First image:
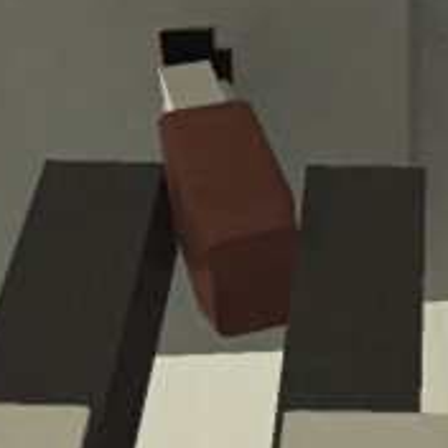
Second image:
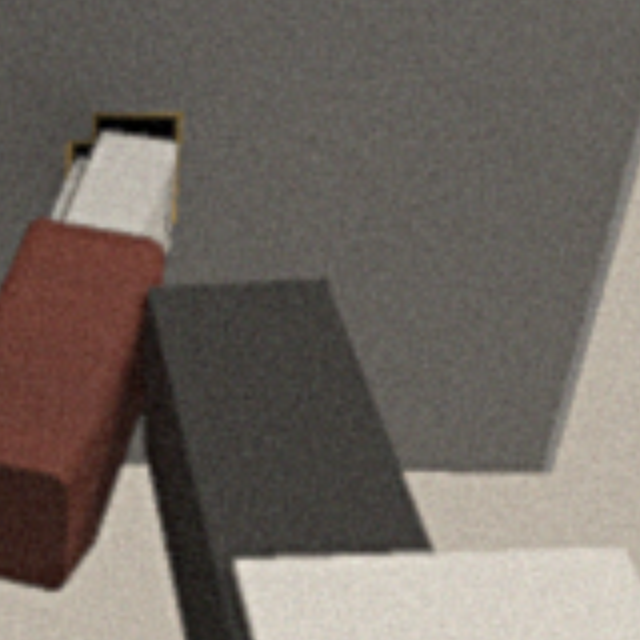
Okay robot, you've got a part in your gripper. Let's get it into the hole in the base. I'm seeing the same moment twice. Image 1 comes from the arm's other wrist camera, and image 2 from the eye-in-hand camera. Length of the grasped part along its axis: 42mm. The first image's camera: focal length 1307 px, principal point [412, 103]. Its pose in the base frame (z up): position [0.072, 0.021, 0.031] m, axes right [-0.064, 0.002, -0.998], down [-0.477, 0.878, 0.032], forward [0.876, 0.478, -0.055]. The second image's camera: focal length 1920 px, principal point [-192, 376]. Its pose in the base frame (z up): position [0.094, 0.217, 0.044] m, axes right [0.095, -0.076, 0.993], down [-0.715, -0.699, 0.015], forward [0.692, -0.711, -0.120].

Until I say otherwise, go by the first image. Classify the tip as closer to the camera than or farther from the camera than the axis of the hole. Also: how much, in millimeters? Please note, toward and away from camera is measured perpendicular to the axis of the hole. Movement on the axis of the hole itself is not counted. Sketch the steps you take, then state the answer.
The first image: tip at [187, 101], hole at [189, 68]
The second image: tip at [137, 188], hole at [134, 169]
Let g be the gap along the axis, d the offset away from the first image's camera, and s the offset to the right in the first image
s ≈ 0.4 mm
In the first image it looks 4.4 mm out along the axis: 0.48 g + 0.88 d = 4.4
In the second image it looks 1.7 mm out along the axis: 0.62 g - 0.75 d - 0.24 s = 1.7
Solving: g = 5.4 mm, d = 2.1 mm
Answer: 2.1 mm farther

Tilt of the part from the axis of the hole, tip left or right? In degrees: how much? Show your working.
Tip at [187, 101]
30 mm back along its center line: [234, 223]
If it were straight, that would be at [165, 230]
The difference has a component of 66.8 px right
At about 8.76 px/mm, that's 66.8 / 8.76 = 7.6 mm
Its rear end leans asin(7.6 / 30) = 15° that way, so its tip points left
Answer: 15 deg left
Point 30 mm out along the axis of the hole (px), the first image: [168, 189]
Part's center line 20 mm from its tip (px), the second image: [79, 334]
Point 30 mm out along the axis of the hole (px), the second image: [143, 398]
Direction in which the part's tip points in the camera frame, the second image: [0.35, -0.67, 0.66]
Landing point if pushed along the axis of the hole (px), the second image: [136, 150]
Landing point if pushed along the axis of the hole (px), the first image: [190, 81]

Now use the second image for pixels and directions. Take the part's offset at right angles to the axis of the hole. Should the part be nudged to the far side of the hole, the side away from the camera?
Yes

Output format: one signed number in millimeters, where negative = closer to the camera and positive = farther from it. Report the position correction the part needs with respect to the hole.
2.1
